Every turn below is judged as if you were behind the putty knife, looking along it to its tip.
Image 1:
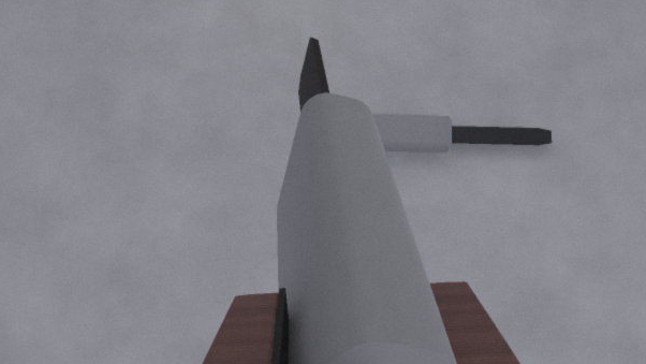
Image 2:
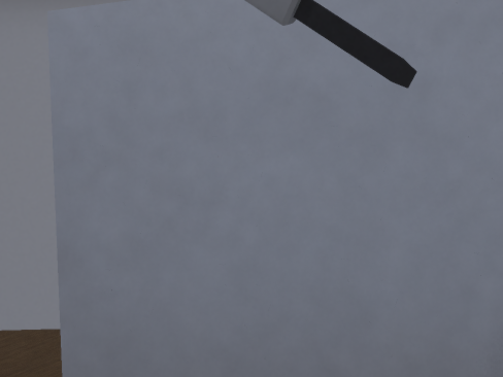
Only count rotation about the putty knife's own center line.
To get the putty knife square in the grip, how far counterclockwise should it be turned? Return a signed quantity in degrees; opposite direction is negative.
18.7

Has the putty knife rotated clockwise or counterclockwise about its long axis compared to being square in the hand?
Clockwise
